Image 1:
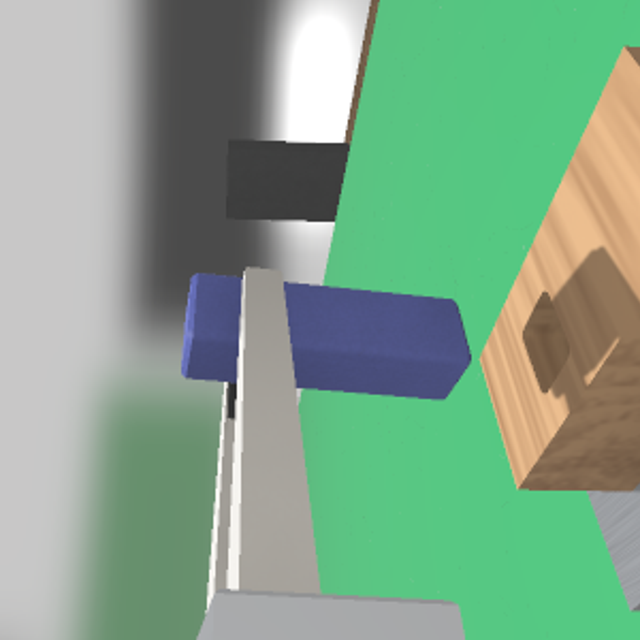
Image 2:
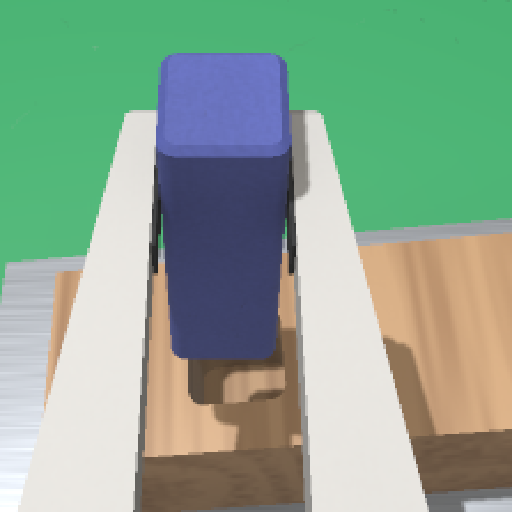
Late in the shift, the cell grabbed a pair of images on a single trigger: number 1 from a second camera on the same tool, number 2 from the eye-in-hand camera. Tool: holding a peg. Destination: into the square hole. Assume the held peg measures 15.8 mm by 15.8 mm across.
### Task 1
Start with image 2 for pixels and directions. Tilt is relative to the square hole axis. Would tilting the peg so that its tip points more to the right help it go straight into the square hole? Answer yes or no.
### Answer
yes

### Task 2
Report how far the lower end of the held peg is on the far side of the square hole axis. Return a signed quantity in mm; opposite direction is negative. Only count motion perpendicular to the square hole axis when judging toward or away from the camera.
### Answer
-2.5
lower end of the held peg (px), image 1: (451, 349)
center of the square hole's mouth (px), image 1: (544, 342)
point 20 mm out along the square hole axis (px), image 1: (448, 340)
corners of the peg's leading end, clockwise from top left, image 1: (457, 301), (472, 360), (446, 398), (434, 340)
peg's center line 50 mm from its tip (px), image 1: (205, 326)
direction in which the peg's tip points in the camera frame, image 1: [0.99, 0.11, 0.12]
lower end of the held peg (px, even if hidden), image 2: (223, 313)
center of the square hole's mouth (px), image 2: (235, 355)
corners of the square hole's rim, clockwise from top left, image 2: (187, 314), (279, 306), (286, 398), (188, 406)
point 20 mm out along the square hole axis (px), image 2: (222, 298)
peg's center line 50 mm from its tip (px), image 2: (223, 116)
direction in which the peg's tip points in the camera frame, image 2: [0.00, 0.71, 0.71]
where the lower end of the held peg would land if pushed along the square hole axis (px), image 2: (236, 369)
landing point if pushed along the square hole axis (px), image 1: (548, 352)

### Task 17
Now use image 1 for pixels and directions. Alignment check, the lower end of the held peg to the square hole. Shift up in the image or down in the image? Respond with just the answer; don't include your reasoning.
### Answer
up

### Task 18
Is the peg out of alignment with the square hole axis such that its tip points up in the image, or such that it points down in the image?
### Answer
down
